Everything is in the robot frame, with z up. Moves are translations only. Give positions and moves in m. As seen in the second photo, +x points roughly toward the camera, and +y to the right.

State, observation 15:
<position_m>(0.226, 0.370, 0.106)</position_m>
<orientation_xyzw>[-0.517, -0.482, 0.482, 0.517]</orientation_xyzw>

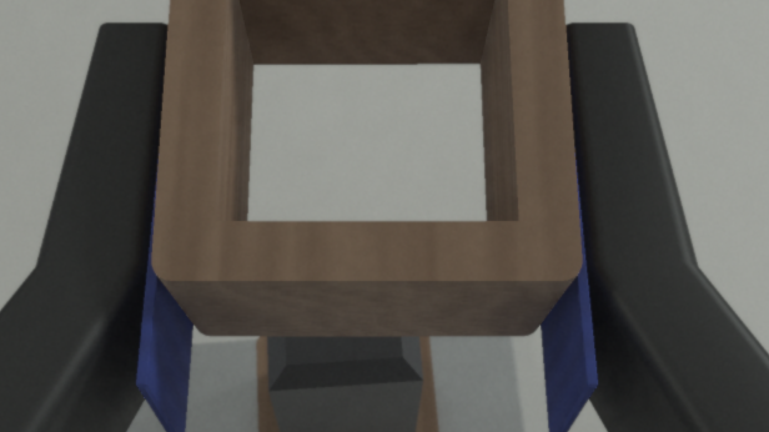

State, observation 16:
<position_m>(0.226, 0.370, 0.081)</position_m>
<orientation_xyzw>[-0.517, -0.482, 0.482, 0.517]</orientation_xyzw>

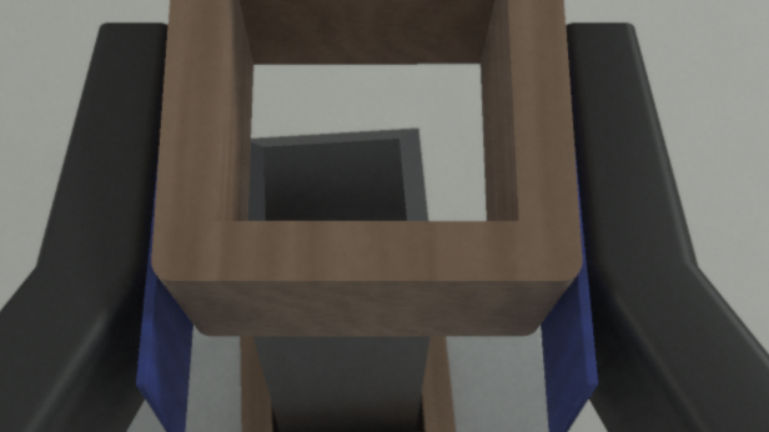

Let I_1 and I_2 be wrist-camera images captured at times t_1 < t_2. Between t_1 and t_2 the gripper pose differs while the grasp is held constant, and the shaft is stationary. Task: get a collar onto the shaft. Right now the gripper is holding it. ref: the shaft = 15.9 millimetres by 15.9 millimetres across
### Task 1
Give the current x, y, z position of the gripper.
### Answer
(0.226, 0.370, 0.081)
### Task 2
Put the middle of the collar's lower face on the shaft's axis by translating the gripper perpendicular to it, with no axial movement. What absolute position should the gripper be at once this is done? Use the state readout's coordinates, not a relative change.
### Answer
(0.224, 0.367, 0.081)
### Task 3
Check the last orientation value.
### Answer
[-0.517, -0.482, 0.482, 0.517]
